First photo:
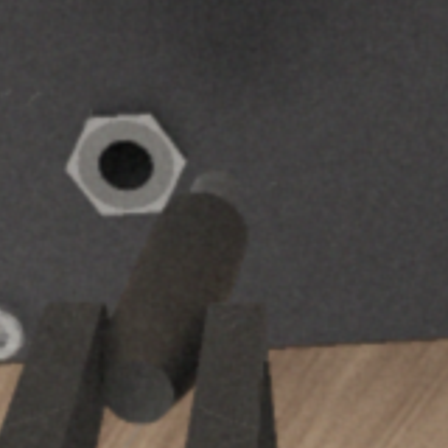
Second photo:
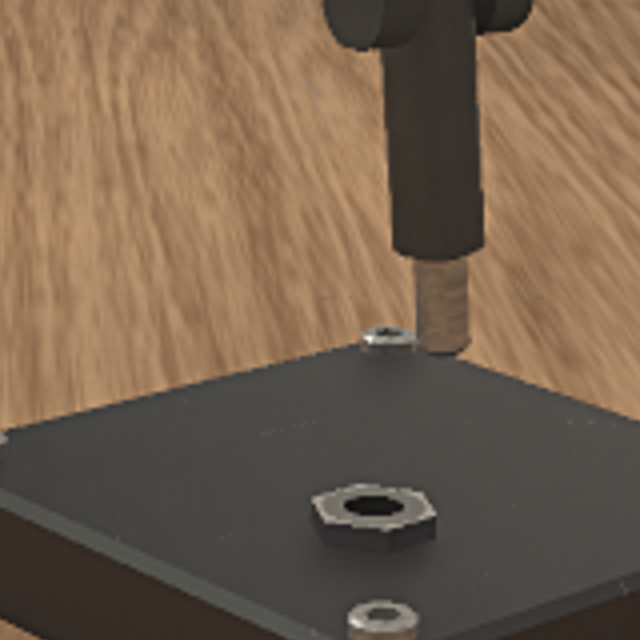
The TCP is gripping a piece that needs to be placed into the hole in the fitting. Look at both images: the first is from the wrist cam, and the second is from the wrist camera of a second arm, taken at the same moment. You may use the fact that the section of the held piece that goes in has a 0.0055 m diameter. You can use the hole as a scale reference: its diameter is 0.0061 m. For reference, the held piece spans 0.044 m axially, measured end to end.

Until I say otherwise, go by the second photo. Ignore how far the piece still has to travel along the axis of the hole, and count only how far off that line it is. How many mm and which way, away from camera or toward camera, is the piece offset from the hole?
9.3 mm away from the camera.

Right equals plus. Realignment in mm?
-6.7 mm

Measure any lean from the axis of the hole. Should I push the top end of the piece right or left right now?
Right

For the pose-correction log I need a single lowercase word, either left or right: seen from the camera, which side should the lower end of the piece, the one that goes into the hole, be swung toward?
left

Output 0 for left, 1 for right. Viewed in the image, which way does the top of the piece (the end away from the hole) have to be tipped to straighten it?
1

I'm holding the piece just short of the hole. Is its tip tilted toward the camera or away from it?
Away from the camera.

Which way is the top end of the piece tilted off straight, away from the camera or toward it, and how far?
Toward the camera, 2 degrees
